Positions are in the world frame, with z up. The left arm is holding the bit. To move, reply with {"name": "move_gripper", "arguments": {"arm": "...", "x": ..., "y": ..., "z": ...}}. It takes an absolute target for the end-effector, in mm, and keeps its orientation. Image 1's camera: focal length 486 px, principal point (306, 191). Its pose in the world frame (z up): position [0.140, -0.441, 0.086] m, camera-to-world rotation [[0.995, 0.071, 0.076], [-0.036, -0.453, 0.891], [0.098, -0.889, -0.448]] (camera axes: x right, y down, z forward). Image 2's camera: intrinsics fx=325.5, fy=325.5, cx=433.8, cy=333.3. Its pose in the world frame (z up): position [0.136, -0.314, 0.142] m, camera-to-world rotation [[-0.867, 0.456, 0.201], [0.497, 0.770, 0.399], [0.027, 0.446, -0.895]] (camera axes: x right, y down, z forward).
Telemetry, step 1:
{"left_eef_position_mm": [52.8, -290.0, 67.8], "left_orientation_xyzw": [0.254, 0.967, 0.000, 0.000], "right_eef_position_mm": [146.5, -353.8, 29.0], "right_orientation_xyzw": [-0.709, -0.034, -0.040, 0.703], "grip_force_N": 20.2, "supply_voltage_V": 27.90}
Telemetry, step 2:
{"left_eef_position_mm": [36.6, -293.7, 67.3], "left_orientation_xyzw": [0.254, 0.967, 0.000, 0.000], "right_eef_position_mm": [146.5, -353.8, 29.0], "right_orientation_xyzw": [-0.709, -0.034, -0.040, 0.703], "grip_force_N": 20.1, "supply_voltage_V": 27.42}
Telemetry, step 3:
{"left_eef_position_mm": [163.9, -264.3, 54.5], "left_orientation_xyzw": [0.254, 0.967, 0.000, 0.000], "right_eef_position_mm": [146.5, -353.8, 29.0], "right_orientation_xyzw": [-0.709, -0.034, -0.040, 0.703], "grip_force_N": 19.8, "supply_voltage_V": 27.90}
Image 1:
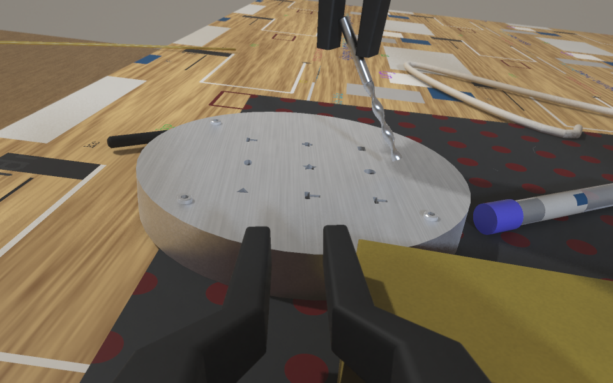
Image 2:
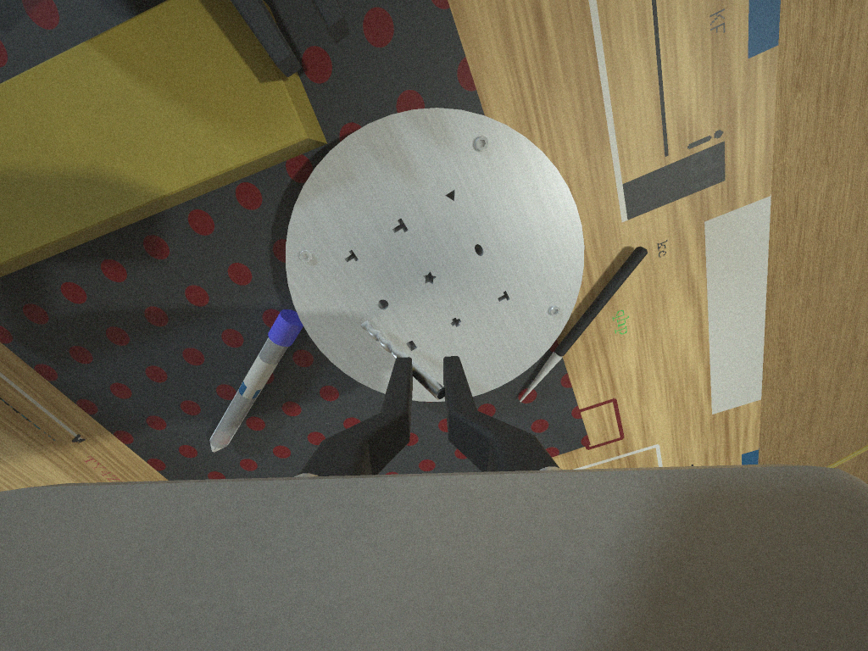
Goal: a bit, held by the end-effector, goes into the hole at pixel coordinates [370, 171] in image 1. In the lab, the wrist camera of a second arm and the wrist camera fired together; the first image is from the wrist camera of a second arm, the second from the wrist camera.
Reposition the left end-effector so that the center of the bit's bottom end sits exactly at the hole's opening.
{"name": "move_gripper", "arguments": {"arm": "left", "x": 154.2, "y": -266.2, "z": 49.7}}
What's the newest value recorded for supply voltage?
27.90 V
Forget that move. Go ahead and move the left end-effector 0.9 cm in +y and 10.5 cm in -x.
{"name": "move_gripper", "arguments": {"arm": "left", "x": 58.9, "y": -255.3, "z": 54.5}}
